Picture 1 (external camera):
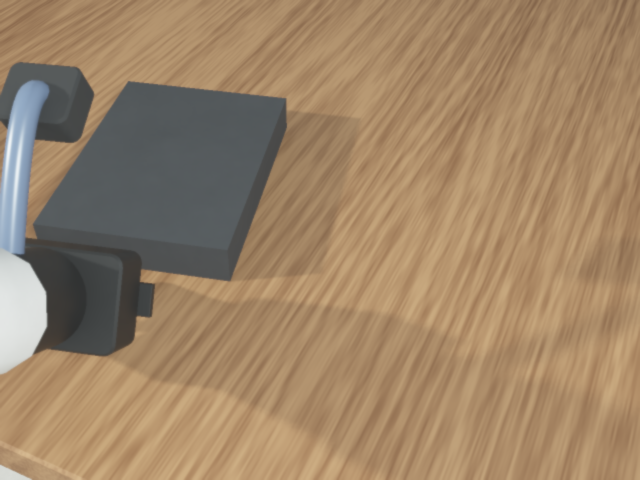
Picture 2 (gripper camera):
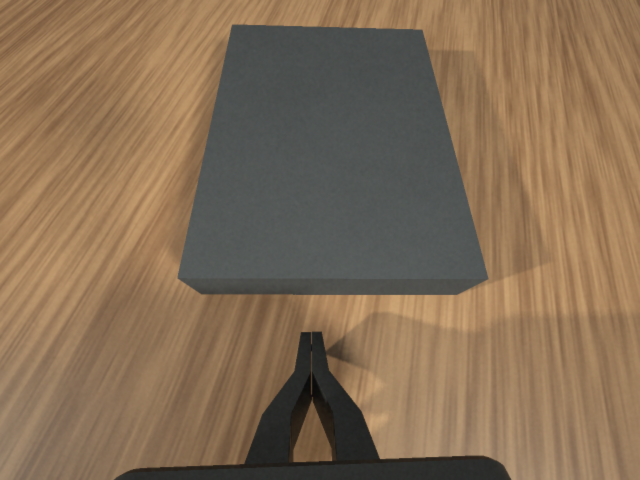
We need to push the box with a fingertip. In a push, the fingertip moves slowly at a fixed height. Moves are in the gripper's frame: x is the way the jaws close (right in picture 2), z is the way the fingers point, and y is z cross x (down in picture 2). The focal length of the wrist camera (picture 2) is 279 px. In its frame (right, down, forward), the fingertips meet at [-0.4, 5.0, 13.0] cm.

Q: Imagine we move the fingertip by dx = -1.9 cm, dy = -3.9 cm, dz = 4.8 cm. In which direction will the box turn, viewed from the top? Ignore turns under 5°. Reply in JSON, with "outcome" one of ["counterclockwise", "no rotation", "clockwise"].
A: {"outcome": "clockwise"}

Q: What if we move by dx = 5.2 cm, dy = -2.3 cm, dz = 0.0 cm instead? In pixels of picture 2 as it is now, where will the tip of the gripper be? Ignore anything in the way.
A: [429, 306]
